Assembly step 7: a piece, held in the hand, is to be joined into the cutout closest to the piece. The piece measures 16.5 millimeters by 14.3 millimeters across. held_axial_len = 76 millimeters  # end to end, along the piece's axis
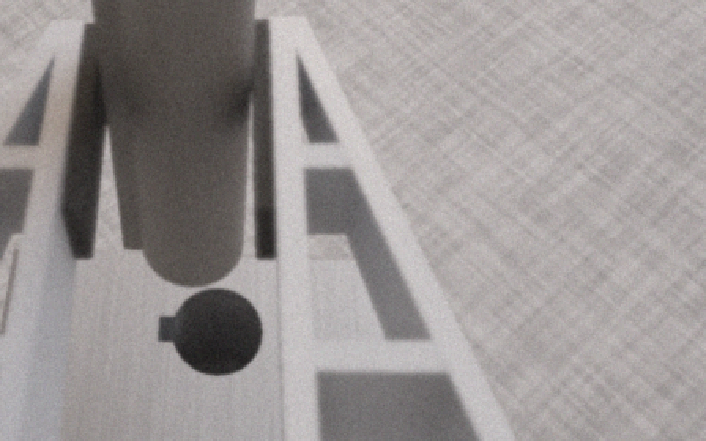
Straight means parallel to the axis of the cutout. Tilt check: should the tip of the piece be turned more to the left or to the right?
right

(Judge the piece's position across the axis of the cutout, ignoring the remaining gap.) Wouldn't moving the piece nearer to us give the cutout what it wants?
No

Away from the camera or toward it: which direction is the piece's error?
Toward the camera.

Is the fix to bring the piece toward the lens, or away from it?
Away from the lens, 2.8 mm.

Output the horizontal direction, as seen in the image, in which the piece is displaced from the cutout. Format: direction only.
left
